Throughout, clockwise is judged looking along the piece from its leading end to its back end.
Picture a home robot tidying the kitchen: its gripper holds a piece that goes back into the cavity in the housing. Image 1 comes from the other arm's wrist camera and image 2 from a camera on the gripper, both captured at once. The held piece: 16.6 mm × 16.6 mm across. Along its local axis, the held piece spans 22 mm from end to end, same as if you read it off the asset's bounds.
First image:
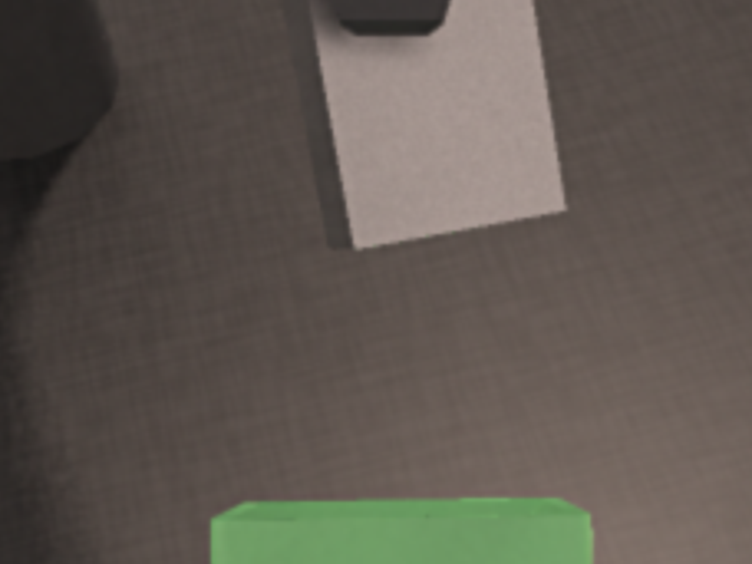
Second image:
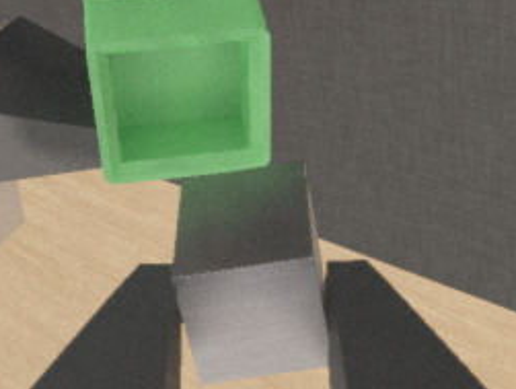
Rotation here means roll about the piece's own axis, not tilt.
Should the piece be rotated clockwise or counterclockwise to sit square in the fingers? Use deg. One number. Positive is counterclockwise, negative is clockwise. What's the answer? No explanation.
9.5
